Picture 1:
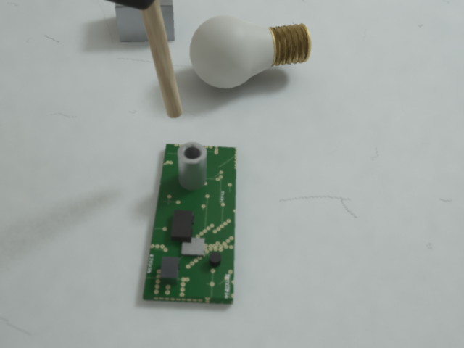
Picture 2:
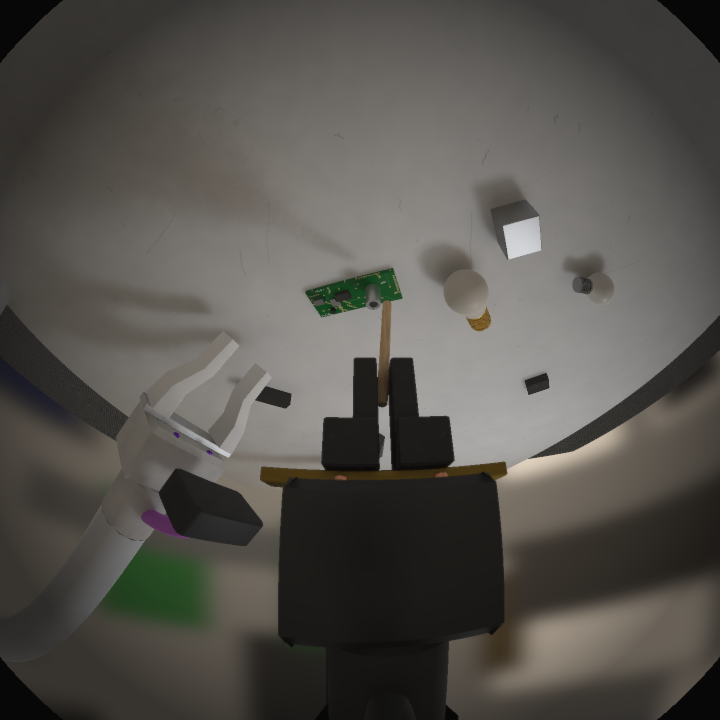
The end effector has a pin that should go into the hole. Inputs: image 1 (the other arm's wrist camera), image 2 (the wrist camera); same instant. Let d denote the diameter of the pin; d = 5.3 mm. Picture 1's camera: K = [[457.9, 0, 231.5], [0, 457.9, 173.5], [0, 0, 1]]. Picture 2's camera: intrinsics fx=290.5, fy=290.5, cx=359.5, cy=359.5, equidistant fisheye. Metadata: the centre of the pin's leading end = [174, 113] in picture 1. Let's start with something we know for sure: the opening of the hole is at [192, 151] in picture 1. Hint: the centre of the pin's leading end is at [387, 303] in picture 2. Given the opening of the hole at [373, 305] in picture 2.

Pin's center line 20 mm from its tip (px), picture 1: [164, 67]
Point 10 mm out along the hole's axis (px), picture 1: [192, 130]
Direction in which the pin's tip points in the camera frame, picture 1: [0.06, 0.58, 0.82]
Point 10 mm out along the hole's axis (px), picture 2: [374, 316]
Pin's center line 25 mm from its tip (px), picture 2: [385, 333]
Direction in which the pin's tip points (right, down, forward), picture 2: [0.09, -0.78, 0.61]
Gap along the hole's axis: 7 mm
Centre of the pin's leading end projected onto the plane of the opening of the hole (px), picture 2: [386, 294]
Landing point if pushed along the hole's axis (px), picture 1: [175, 128]
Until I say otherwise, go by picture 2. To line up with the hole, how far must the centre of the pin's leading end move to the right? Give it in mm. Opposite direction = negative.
-8
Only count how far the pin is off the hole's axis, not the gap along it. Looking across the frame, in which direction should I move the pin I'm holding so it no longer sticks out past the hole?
To the left.
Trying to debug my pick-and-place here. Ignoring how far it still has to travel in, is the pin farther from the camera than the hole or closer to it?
Closer
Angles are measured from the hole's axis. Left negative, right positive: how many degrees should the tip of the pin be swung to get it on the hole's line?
-5°
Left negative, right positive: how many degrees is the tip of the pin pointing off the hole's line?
5°
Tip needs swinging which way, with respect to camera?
Toward the camera.
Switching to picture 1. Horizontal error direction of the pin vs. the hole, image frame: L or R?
L
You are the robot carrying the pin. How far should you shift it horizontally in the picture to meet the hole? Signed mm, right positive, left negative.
+5 mm
